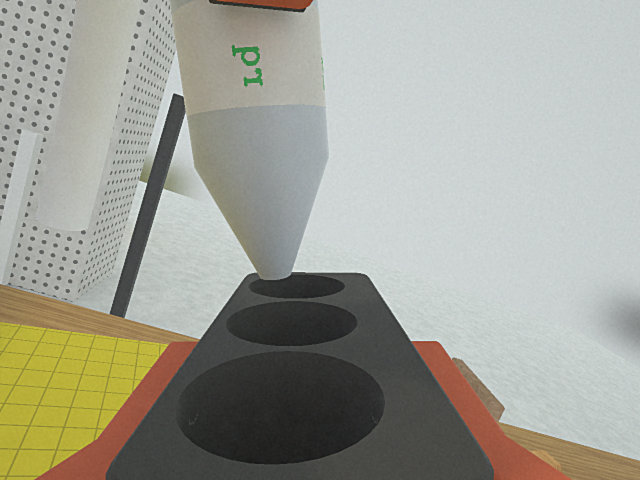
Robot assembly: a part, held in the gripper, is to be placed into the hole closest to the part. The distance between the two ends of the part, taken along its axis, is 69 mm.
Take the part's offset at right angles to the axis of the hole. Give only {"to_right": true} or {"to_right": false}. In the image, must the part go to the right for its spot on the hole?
{"to_right": true}

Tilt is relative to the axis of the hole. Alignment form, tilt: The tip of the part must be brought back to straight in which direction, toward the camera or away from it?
The tip must be brought back 5° toward the camera.

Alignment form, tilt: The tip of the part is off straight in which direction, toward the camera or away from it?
The tip is off straight by 5° away from the camera.

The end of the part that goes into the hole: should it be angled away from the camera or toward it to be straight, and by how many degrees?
Toward the camera, 5°

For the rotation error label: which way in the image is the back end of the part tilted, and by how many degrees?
Left, 6°

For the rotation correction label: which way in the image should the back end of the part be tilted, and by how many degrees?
Right, 6°
